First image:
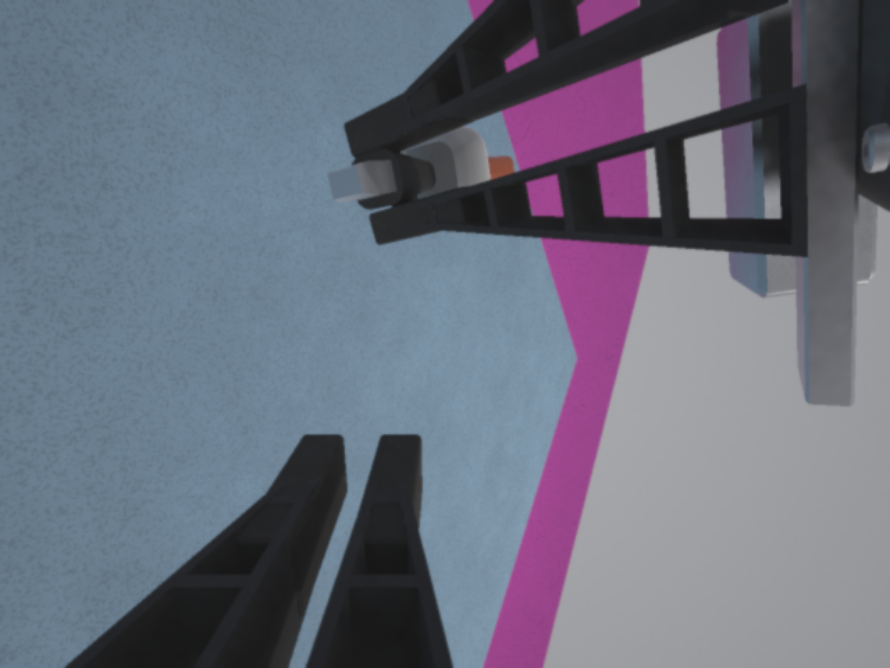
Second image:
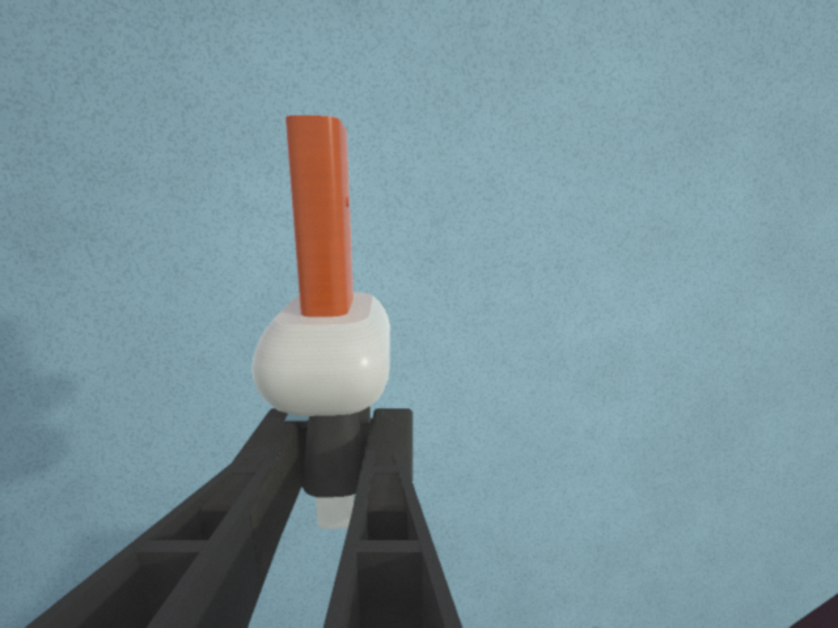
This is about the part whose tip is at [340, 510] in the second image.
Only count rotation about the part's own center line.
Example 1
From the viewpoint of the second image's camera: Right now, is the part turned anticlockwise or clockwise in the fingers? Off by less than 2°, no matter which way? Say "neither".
Anticlockwise

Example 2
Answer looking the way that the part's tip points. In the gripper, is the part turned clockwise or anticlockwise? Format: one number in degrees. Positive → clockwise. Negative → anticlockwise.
-4
